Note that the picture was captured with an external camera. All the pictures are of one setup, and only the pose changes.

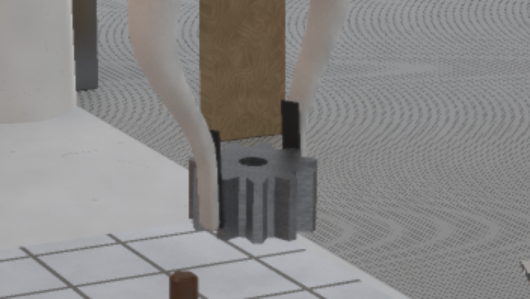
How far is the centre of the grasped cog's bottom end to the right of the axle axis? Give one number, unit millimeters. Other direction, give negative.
19.9
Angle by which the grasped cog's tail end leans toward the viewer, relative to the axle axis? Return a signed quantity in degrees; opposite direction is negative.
2.6
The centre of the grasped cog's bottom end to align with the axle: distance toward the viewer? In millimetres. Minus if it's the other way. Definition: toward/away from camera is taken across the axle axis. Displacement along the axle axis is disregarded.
16.8
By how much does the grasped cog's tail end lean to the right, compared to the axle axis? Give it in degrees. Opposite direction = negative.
0.7
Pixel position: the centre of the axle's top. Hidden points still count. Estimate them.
[183, 274]
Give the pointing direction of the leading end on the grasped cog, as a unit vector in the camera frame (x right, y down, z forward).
[0.03, 0.98, 0.20]

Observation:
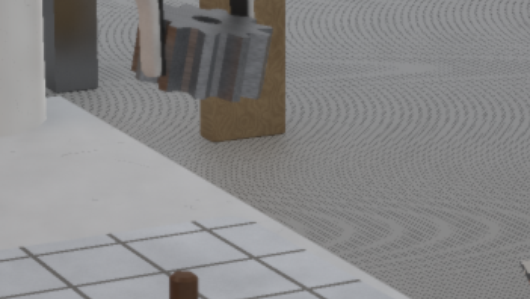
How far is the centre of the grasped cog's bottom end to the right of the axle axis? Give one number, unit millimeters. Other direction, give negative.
4.1
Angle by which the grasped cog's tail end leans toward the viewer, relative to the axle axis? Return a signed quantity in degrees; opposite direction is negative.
0.9
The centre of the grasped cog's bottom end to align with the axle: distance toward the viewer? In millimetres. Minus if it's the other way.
1.3
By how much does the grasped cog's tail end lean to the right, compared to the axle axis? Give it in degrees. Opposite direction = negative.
9.8
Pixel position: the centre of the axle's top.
[183, 274]
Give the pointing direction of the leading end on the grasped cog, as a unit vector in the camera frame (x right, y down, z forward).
[-0.14, 0.97, 0.19]

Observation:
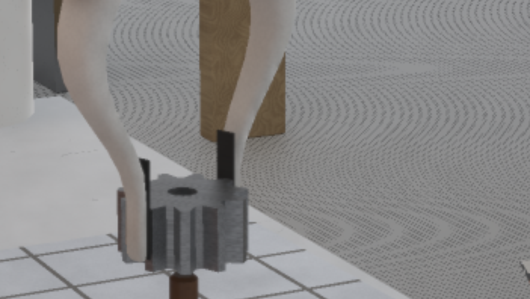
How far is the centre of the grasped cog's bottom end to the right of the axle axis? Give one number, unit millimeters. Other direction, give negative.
0.0
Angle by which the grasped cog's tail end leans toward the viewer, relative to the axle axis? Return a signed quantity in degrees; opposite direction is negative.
0.0
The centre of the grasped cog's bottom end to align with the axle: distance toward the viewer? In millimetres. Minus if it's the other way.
0.1
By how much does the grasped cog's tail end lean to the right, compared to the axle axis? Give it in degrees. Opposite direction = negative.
0.0
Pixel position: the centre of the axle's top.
[183, 274]
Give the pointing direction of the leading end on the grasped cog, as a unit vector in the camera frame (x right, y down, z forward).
[0.03, 0.99, 0.16]

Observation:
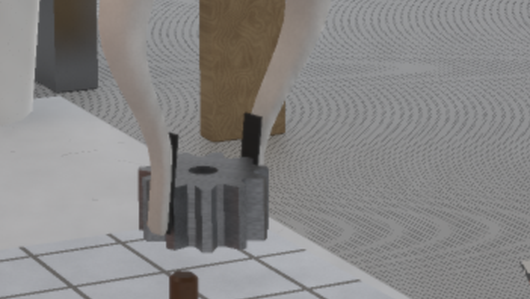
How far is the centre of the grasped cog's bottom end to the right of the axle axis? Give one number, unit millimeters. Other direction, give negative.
6.0
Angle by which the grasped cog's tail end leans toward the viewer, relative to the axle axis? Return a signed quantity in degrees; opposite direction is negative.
0.8
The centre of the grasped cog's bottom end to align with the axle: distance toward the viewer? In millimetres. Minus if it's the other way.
5.6
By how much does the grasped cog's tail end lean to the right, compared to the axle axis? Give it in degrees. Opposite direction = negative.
-0.4
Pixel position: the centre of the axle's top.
[183, 274]
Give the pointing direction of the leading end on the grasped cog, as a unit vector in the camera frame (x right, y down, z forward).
[0.04, 0.98, 0.17]

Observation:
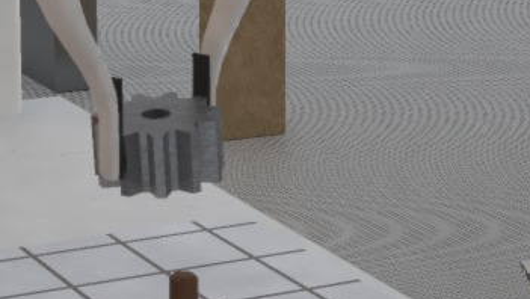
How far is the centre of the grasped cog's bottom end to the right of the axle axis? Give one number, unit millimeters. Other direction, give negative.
-6.5
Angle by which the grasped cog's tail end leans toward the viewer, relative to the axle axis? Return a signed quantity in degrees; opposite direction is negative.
5.8
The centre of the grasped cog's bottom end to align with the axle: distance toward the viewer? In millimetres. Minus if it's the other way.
6.1
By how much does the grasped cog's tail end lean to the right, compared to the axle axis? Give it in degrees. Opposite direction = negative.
-2.7
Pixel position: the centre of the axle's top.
[183, 274]
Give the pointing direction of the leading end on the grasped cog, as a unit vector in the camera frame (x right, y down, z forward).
[0.09, 0.96, 0.25]

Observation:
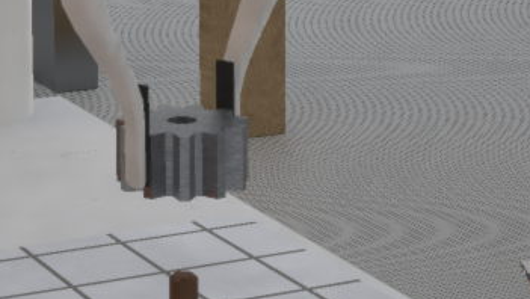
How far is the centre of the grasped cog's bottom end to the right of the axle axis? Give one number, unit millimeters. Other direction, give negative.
0.0
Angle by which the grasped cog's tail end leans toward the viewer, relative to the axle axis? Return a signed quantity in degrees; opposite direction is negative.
-0.1
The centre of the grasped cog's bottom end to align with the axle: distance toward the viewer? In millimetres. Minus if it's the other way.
0.0
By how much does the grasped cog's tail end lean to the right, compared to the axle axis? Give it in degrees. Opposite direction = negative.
0.0
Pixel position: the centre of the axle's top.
[183, 274]
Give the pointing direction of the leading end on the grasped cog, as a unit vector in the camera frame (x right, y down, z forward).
[0.03, 0.99, 0.16]

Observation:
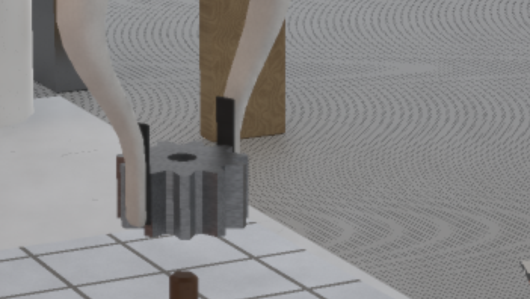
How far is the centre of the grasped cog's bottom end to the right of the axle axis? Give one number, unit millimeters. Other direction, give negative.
-0.1
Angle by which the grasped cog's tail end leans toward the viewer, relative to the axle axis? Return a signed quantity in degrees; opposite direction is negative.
-0.1
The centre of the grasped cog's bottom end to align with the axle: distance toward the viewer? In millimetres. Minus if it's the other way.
0.0
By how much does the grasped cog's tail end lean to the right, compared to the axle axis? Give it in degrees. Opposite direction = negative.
0.0
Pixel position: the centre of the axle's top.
[183, 274]
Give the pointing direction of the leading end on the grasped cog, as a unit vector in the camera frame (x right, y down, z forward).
[0.03, 0.99, 0.16]

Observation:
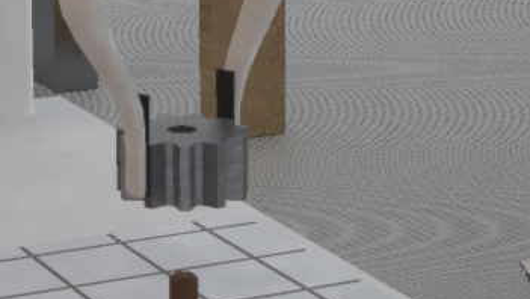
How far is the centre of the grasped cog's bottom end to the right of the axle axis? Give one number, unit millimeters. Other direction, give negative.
0.0
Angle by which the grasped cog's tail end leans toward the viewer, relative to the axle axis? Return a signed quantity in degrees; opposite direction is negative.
0.0
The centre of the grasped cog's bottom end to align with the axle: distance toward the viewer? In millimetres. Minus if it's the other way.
0.0
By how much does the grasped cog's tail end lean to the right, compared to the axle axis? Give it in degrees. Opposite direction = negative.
0.0
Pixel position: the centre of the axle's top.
[183, 274]
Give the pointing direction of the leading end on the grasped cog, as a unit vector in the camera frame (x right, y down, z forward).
[0.03, 0.99, 0.16]
